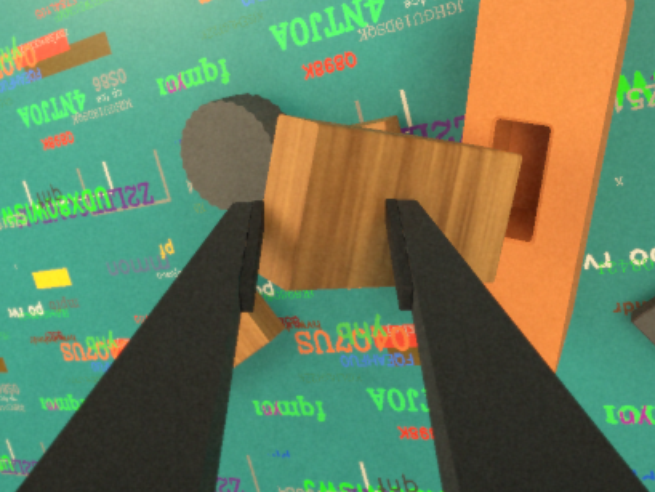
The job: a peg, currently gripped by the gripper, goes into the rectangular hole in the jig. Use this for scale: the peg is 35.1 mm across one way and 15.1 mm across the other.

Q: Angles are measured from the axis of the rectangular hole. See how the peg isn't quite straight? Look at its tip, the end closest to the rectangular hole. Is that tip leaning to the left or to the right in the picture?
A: Right
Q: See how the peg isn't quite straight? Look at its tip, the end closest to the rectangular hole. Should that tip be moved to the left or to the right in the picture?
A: Left
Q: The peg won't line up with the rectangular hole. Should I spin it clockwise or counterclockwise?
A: Spin it 1.6° clockwise.
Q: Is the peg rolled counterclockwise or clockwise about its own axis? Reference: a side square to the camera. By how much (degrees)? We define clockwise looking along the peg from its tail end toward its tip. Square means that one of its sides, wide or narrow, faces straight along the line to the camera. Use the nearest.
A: clockwise, 11.4°
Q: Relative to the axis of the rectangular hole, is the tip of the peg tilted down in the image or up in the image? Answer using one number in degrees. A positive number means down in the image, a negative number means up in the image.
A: +13.7
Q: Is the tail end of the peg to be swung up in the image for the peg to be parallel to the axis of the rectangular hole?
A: no
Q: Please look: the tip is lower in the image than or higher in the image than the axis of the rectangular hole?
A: lower
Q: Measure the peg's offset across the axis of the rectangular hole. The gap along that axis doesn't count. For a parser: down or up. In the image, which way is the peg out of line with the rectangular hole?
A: down
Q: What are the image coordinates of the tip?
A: (485, 213)
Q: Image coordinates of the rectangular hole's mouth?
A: (513, 182)
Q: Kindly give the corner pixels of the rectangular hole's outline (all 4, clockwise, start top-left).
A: (495, 118), (551, 127), (530, 244), (479, 232)
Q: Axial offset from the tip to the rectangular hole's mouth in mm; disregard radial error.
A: 18.5 mm
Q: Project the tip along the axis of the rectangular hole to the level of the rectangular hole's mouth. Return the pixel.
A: (500, 194)
